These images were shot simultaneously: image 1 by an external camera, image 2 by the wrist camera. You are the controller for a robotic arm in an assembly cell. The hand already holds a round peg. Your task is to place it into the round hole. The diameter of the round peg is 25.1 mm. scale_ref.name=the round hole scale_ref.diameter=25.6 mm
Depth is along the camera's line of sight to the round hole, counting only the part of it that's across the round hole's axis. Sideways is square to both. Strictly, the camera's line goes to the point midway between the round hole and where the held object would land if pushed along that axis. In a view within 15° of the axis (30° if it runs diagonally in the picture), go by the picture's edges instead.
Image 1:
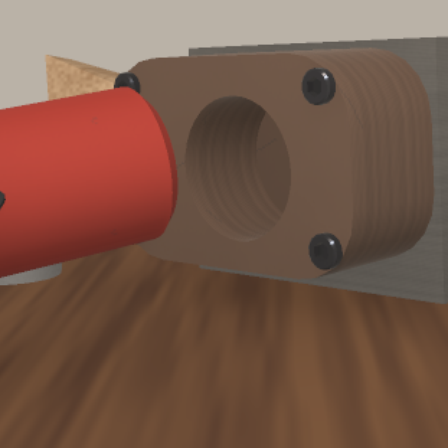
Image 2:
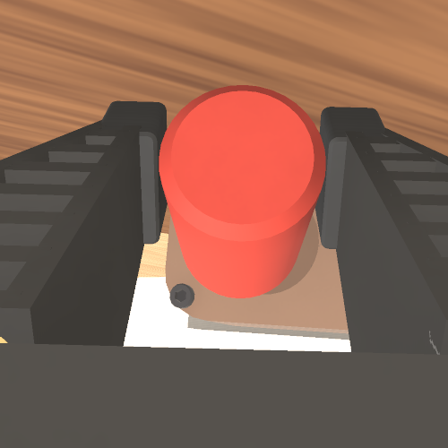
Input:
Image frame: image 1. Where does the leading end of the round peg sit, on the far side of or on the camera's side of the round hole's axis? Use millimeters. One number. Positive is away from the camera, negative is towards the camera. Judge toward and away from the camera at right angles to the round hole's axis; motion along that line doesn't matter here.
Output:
-0.6

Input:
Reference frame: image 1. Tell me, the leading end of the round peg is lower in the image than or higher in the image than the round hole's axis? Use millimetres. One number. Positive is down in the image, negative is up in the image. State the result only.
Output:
-3.5

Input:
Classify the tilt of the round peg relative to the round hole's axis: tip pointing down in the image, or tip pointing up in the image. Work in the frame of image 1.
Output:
up

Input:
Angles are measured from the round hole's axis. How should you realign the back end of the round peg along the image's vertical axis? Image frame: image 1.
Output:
Tilt it up

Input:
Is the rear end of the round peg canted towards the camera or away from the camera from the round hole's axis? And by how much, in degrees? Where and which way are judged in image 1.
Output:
away, 18 deg

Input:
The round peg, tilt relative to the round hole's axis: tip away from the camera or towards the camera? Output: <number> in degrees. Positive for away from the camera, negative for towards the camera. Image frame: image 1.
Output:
-18

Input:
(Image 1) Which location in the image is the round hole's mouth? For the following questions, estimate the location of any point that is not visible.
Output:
(235, 168)

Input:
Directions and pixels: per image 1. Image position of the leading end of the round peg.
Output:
(147, 161)

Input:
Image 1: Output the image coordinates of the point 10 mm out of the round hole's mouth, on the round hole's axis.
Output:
(194, 175)

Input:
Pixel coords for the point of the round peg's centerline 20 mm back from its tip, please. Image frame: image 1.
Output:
(31, 186)

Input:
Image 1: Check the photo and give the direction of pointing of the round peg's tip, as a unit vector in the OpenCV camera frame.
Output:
[0.88, -0.19, 0.44]

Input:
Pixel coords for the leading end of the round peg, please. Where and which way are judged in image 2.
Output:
(240, 241)

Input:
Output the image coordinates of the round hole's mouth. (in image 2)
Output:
(266, 241)

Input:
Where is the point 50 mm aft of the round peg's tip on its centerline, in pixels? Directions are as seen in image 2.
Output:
(242, 156)

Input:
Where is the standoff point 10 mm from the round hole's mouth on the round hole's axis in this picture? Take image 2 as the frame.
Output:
(255, 233)

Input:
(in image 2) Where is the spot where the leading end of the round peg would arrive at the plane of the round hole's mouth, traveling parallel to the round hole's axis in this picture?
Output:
(265, 255)

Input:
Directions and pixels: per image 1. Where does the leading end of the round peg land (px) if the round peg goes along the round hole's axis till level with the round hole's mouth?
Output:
(235, 148)

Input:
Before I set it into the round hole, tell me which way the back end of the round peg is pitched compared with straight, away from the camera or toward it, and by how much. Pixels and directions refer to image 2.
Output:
Toward the camera by 12°
